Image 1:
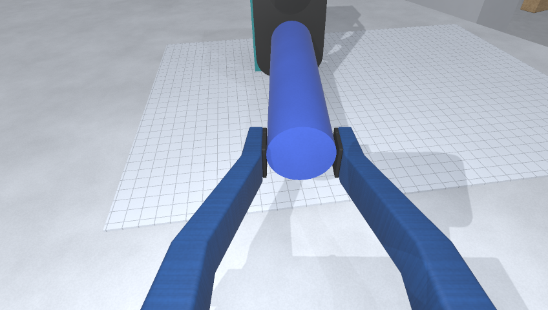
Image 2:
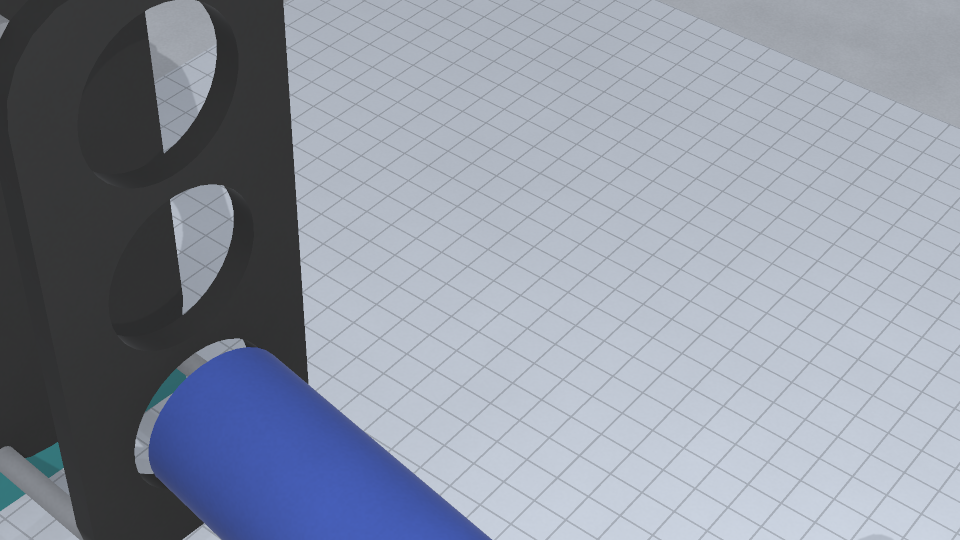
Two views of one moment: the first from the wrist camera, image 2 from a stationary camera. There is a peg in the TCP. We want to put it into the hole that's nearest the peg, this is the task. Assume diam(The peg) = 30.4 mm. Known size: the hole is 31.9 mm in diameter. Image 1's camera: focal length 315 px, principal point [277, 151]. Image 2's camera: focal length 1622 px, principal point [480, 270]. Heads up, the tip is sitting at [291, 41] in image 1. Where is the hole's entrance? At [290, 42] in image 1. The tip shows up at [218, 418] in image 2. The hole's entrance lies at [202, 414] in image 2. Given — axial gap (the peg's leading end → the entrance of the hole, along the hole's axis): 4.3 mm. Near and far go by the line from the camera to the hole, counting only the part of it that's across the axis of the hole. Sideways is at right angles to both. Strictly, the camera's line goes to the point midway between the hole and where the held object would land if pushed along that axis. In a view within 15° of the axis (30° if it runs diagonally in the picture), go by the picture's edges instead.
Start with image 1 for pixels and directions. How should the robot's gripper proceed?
Swing the peg's rear end 5° to the right, pivoting on its tip. Shift the peg 0.7 mm to the left and 1.9 mm away from the viewer. Then guide it straight in.
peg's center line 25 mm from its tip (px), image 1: [292, 55]
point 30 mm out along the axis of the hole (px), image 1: [295, 58]
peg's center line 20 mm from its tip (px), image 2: [286, 479]
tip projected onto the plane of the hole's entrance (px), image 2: [202, 406]
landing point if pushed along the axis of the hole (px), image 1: [290, 39]
